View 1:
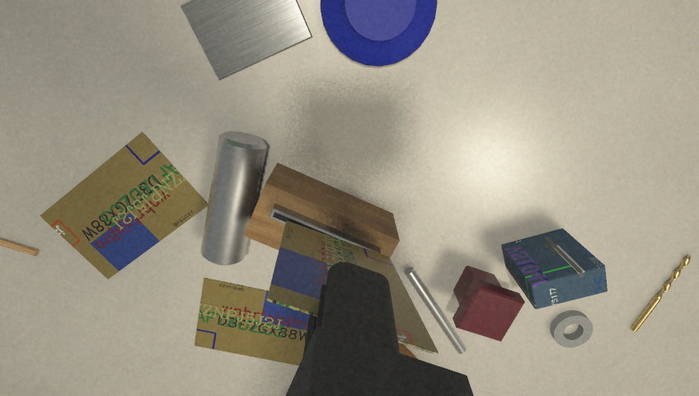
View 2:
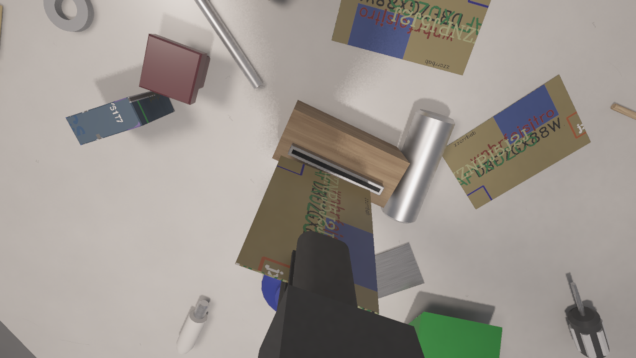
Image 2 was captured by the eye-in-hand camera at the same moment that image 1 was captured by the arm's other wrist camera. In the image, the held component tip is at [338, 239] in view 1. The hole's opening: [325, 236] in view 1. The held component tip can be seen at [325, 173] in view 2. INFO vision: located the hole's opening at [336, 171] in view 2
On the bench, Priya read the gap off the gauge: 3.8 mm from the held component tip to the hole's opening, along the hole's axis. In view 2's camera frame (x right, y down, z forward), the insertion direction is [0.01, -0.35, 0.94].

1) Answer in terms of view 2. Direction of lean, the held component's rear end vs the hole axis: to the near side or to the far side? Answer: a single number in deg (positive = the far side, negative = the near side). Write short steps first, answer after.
If it were straight, the held component would be seen about 20° from end-on
It's seen about 28° from end-on
Its rear end leans 28 - 20 = 8° to the far side, so its tip points to the near side
Answer: 8

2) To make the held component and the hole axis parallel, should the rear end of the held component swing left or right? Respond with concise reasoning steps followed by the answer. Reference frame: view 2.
Tip at [325, 173]
50 mm back along its center line: [317, 227]
If it were straight, that would be at [327, 212]
The difference has a component of 11.2 px left
At about 2.31 px/mm, that's 11.2 / 2.31 = 4.8 mm
Its rear end leans asin(4.8 / 50) = 6° that way, so its tip points right
Answer: Right

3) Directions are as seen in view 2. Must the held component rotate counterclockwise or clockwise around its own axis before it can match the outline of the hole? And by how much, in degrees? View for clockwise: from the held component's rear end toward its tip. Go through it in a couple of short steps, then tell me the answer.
Across its tip, its midline runs from [283, 156] to [367, 190]
Matched to the hole, that would run from [284, 154] to [366, 192]
So it's rolled about 3° counterclockwise
Answer: 3° clockwise

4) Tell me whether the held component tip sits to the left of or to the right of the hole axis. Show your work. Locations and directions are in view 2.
Tip at [325, 173], hole at [336, 171]
Gap along the axis ≈ 3.8 mm
Pushed straight in, it lands at [325, 171]
Its miss has a component of 11.0 px left
Scale that way ≈ 1.76 px/mm
Offset = 11.0 / 1.76 = 6.2 mm
Answer: Left
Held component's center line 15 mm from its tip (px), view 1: [340, 249]
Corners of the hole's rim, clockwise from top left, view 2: [293, 148], [381, 188], [378, 192], [291, 153]
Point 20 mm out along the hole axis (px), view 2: [338, 184]
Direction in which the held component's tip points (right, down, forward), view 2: [0.09, -0.48, 0.87]
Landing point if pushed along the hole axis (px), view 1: [338, 236]
